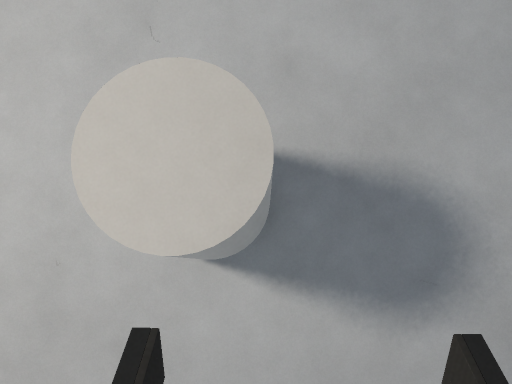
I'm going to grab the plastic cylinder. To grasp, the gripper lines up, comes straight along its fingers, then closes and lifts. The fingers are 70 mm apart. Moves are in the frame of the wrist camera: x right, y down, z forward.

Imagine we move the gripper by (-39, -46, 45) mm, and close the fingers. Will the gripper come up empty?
No

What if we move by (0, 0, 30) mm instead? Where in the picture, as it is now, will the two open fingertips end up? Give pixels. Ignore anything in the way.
(181, 320) and (408, 324)

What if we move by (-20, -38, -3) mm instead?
(76, 201) and (365, 205)

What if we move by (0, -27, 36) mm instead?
(184, 230) and (401, 234)

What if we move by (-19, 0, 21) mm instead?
(111, 328) and (352, 333)

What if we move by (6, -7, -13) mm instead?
(177, 339) and (496, 345)

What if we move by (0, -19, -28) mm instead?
(135, 302) and (508, 309)
